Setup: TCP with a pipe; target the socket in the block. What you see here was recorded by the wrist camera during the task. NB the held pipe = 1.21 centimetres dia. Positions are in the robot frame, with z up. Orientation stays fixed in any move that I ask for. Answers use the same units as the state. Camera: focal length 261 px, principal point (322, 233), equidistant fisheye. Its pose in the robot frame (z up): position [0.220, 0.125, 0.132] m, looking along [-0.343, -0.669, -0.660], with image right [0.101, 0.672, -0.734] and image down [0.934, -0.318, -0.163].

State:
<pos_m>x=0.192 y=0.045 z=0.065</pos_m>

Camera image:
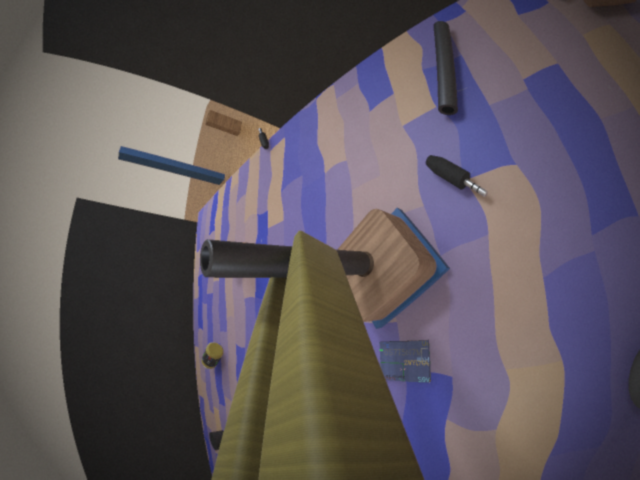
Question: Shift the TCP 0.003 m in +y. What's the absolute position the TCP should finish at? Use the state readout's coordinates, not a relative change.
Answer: x=0.192 y=0.048 z=0.065
